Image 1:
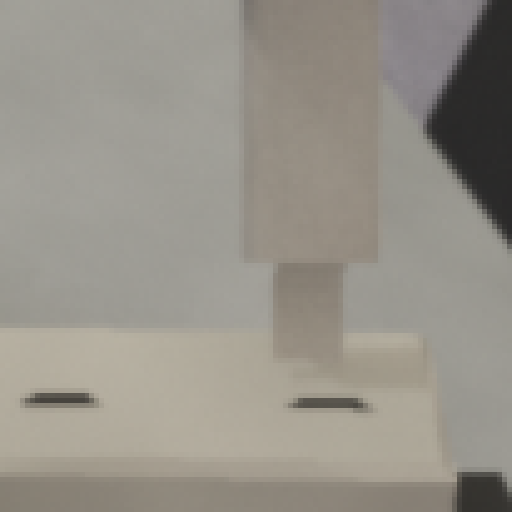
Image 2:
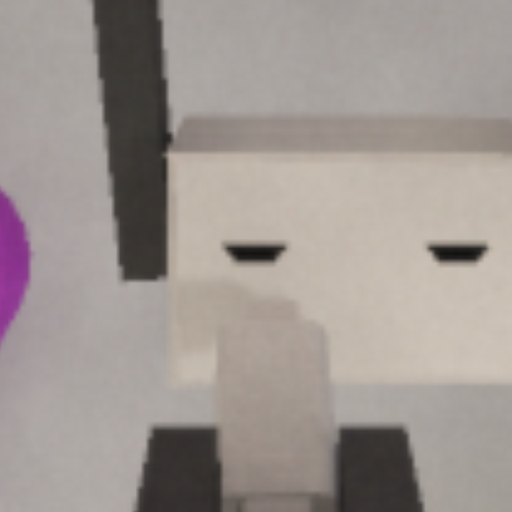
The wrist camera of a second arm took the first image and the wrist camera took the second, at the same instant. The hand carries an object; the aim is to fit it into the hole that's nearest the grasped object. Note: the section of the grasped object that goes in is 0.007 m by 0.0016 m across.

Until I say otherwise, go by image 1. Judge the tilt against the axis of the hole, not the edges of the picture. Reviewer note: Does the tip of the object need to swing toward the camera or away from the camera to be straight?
The tip needs to swing 18° away from the camera.
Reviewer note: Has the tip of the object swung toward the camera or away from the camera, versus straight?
The tip has swung 18° toward the camera.
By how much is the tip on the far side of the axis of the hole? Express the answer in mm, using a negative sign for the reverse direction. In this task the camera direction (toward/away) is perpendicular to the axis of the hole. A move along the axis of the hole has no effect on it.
7
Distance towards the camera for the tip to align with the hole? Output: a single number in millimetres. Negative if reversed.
7
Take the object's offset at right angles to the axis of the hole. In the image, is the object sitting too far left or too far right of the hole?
Left
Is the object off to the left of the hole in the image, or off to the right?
It's off to the left.
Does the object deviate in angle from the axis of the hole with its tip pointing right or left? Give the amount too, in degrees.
Right, 1°
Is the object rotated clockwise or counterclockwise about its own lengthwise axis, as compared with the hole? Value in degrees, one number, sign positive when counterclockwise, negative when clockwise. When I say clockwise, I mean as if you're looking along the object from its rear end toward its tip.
0
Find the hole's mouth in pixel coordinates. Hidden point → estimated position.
(329, 402)
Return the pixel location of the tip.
(308, 360)
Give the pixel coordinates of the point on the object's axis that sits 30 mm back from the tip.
(310, 66)
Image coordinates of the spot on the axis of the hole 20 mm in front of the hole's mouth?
(335, 211)
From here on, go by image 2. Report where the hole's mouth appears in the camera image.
(255, 253)
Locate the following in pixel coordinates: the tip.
(270, 305)
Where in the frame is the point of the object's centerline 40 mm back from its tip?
(276, 495)
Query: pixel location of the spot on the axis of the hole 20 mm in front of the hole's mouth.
(253, 286)
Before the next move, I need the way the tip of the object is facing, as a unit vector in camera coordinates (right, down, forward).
[-0.05, -0.64, 0.76]
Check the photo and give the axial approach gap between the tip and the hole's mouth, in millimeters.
1 mm
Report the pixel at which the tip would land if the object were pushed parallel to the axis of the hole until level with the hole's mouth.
(270, 303)
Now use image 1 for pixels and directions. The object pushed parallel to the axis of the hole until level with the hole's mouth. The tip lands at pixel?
(308, 372)
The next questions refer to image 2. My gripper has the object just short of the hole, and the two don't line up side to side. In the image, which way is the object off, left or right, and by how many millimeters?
Right, 2 mm
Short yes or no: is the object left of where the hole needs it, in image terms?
No
